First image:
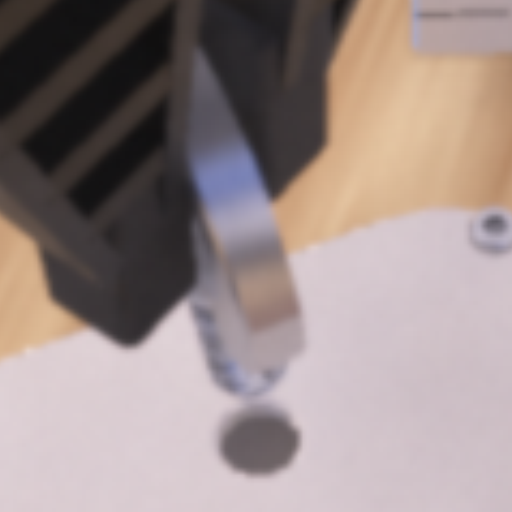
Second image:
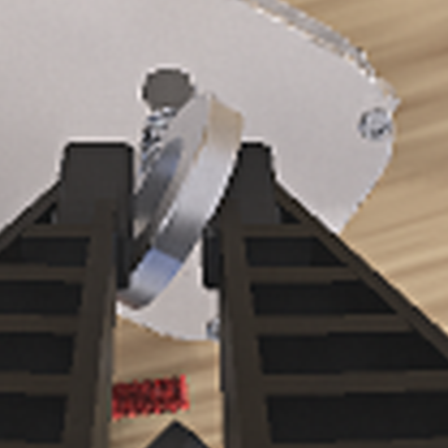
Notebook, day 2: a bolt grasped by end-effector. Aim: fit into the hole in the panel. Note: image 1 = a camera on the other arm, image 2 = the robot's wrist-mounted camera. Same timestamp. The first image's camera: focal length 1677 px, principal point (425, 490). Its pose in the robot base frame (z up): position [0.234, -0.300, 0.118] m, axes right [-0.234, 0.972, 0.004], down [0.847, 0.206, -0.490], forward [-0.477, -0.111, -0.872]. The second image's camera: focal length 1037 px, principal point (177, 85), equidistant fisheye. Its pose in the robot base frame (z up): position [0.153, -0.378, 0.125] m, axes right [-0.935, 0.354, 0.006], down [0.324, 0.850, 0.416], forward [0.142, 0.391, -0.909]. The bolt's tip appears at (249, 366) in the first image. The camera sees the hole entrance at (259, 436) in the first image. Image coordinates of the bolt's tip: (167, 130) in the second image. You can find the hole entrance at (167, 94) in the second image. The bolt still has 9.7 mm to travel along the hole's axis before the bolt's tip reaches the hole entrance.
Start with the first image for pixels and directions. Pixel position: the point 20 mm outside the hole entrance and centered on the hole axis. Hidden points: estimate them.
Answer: (234, 278)
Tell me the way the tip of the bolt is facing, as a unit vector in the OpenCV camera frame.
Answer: [0.06, 0.53, 0.85]
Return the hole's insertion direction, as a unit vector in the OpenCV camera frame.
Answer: [0.00, 0.49, 0.87]
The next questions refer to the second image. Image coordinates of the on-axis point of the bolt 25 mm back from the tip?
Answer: (166, 234)
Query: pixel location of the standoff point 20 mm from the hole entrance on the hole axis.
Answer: (167, 174)
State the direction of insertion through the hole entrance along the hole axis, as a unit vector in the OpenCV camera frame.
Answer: [-0.01, -0.42, 0.91]
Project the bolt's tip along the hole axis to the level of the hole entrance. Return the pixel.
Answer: (168, 94)
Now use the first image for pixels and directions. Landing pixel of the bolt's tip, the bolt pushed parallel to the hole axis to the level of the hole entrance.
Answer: (260, 437)
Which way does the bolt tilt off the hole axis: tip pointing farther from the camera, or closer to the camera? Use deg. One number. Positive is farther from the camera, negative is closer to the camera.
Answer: -3
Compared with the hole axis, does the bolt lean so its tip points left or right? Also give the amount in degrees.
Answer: right, 3 degrees
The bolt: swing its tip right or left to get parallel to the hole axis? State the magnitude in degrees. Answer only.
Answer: left, 3 degrees
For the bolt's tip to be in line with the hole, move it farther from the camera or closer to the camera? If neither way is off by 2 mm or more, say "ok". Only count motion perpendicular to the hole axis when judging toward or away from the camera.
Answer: ok
